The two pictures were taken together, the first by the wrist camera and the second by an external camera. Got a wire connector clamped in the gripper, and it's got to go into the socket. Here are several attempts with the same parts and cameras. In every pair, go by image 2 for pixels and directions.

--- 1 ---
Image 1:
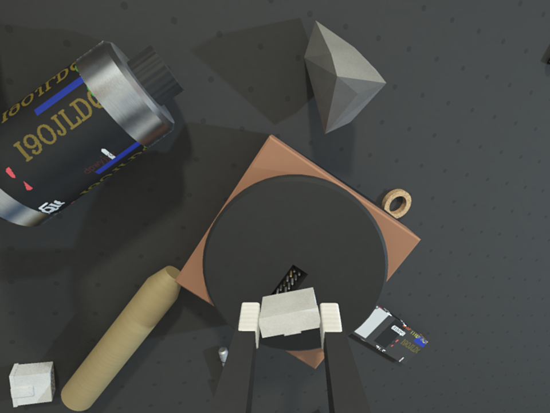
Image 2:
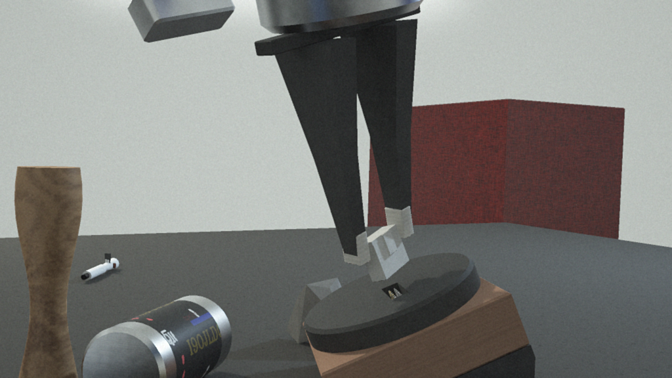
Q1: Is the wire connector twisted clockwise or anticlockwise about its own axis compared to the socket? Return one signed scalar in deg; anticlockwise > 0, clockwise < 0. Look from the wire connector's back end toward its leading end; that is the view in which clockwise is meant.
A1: -43.3
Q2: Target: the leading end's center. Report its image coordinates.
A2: (391, 271)
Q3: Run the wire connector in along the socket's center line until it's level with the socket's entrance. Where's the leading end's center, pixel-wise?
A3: (398, 289)
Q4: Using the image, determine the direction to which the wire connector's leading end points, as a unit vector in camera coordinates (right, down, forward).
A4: [0.36, 0.93, 0.10]

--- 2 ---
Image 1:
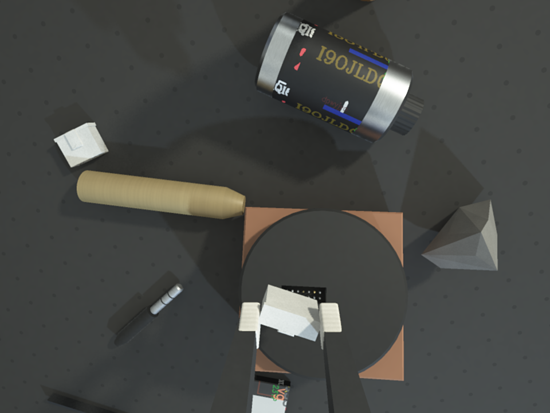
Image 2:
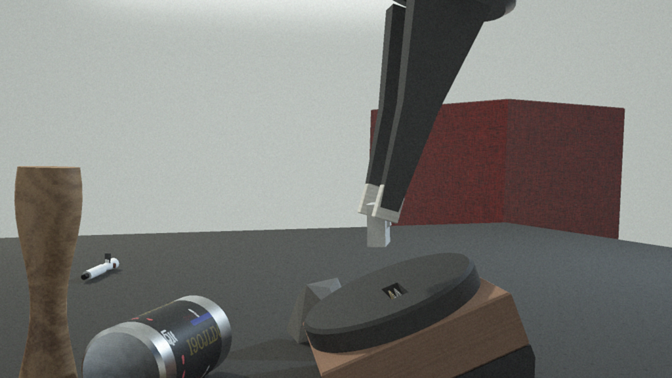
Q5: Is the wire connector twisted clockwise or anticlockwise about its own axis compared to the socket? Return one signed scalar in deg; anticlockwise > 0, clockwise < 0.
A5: -16.8
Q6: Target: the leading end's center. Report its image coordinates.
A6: (379, 244)
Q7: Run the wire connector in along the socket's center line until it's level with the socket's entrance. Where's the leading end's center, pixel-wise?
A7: (397, 293)
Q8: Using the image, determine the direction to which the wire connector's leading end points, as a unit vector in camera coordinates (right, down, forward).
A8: [0.01, 1.00, 0.03]
